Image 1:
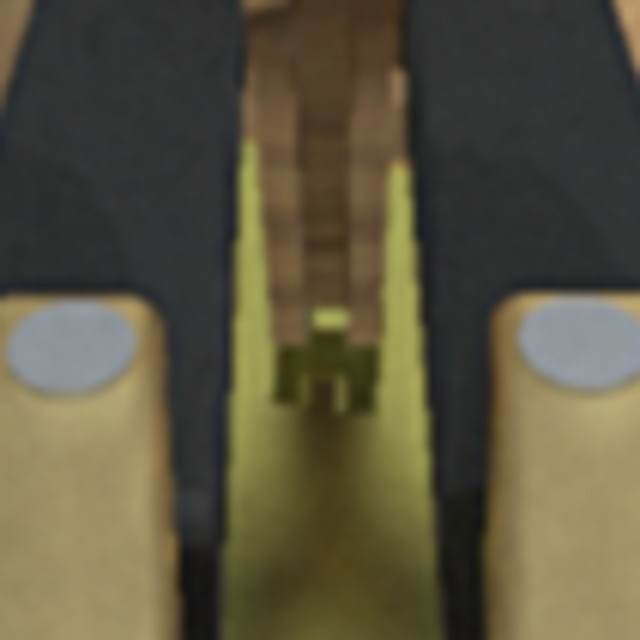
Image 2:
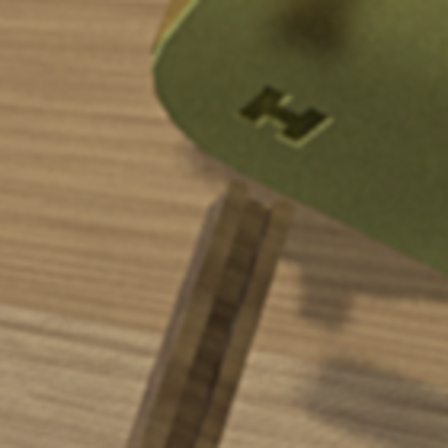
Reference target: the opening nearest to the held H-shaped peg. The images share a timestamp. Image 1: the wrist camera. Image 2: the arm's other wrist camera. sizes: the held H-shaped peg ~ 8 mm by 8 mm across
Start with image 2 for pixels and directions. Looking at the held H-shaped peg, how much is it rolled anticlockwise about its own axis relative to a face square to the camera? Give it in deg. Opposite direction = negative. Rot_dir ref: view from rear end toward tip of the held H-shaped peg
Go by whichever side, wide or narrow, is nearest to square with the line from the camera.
-12

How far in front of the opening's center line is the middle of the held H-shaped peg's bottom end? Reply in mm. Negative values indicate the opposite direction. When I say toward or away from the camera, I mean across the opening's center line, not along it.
-0.8

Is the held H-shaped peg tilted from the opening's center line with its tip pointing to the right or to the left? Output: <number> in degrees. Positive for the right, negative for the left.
0

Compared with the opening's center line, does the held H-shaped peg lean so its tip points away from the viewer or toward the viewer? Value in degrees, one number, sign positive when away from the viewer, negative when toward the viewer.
+2

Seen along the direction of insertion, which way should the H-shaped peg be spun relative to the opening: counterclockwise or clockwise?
It should be spun clockwise.

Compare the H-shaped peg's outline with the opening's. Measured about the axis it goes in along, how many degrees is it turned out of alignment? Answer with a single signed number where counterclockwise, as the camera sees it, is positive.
+6 degrees
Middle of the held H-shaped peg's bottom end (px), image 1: [325, 289]
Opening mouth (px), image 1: [327, 351]
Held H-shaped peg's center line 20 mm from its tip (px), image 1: [324, 195]
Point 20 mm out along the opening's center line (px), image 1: [325, 260]
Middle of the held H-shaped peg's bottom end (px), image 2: [252, 204]
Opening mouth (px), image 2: [282, 117]
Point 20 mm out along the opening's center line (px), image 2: [231, 268]
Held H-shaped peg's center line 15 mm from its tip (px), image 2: [213, 320]
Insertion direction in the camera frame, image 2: [0.33, -0.91, 0.26]
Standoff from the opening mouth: 11.4 mm
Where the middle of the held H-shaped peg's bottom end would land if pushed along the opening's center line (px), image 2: [280, 120]
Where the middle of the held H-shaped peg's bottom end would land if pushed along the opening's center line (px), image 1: [326, 339]
